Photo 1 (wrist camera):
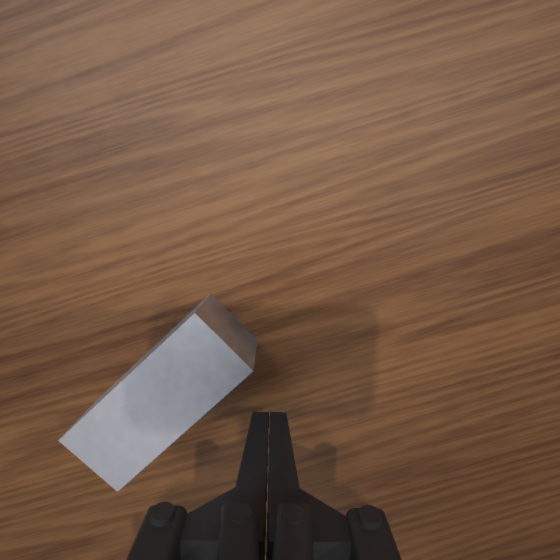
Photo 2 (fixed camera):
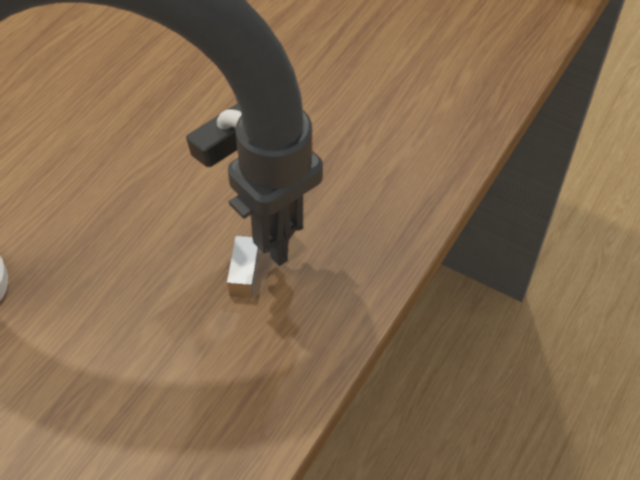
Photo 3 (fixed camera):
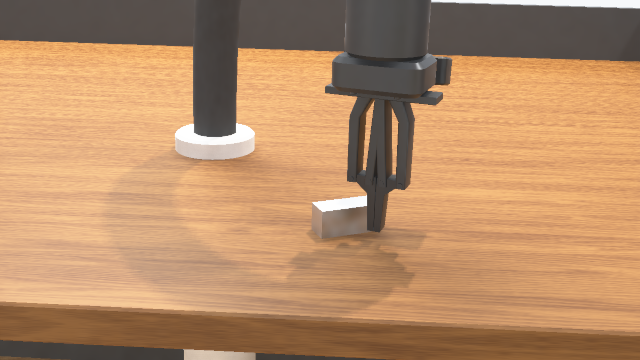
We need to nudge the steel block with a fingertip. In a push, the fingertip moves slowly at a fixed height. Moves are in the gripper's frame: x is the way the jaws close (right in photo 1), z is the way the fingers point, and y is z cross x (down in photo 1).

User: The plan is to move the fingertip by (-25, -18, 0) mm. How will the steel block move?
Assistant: It slides, and turns counterclockwise by about 30° (seen from above).

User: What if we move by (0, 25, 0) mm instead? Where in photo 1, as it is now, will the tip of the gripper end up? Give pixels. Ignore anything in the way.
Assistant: (267, 503)
